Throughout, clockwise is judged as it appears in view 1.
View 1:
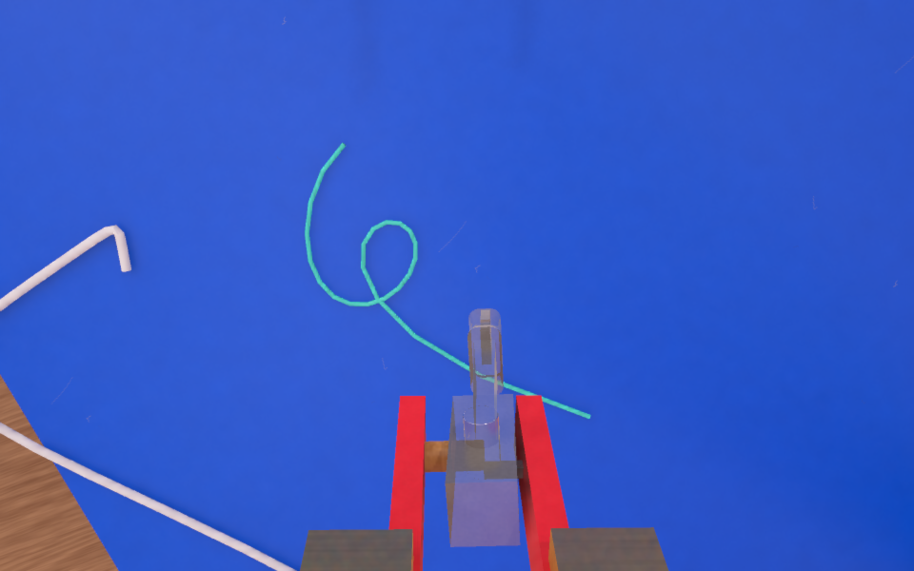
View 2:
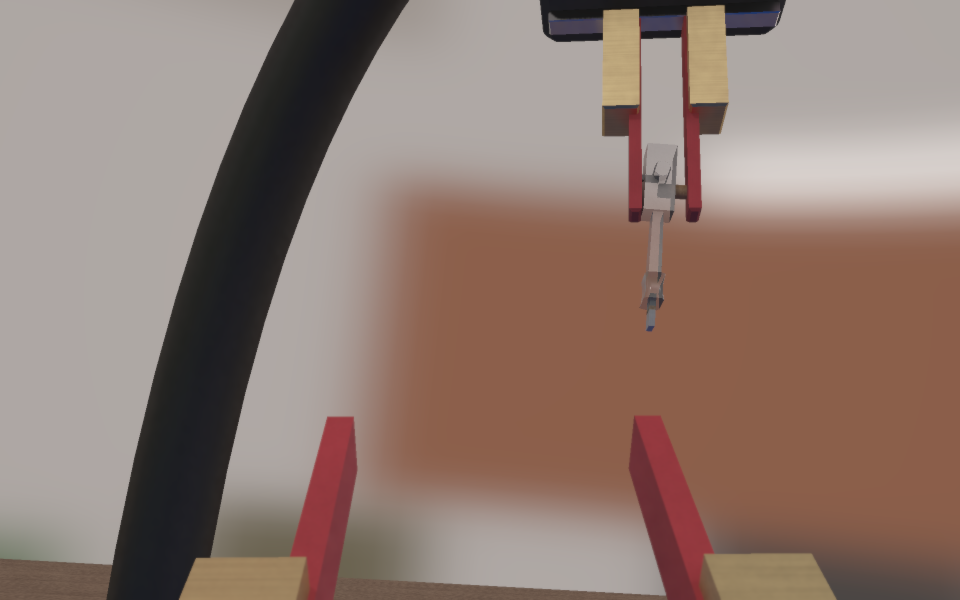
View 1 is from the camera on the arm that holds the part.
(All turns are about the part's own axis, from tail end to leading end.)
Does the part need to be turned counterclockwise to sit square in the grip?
No
